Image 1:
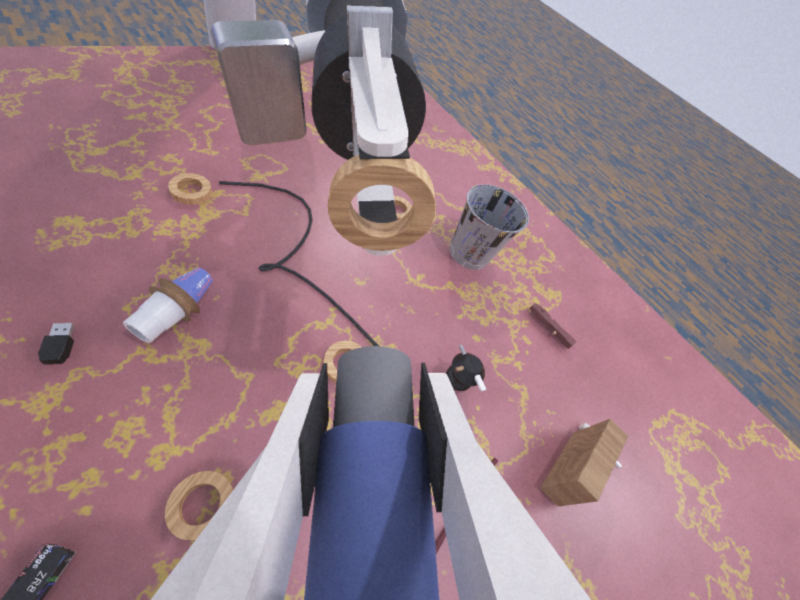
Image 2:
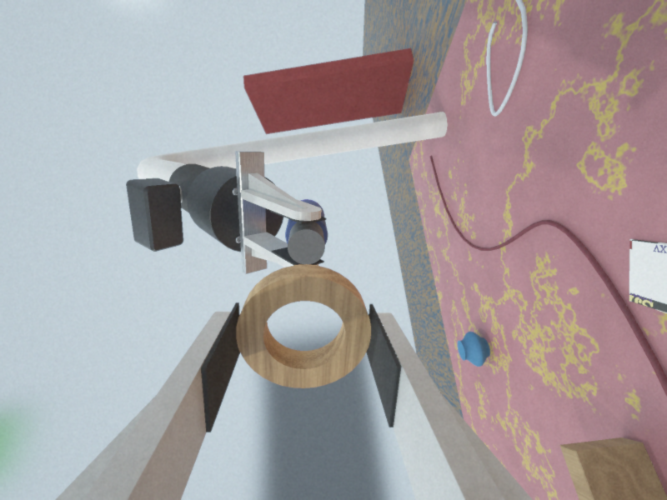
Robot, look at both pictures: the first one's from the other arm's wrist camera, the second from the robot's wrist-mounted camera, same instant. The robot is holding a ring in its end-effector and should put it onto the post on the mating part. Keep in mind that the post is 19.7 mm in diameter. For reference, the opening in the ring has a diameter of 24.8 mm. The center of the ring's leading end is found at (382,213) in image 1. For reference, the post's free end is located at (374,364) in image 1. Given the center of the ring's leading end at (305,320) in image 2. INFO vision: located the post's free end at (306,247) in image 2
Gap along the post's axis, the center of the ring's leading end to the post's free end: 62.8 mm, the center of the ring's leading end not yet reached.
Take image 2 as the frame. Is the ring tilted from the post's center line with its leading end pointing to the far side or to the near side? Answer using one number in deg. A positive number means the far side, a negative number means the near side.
0

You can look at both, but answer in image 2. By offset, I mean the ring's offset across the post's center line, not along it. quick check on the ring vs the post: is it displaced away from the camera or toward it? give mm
away from the camera, 2.3 mm

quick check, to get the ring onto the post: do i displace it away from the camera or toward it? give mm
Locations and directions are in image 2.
toward the camera, 2.3 mm

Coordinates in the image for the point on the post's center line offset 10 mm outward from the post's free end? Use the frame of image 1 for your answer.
(374,332)

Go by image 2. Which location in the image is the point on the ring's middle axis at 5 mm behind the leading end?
(305,329)

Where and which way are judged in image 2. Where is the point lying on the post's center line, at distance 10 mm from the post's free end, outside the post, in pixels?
(306,254)

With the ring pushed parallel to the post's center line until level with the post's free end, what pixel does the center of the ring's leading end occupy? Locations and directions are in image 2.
(306,251)

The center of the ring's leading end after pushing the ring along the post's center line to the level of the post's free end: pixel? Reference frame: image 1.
(383,364)
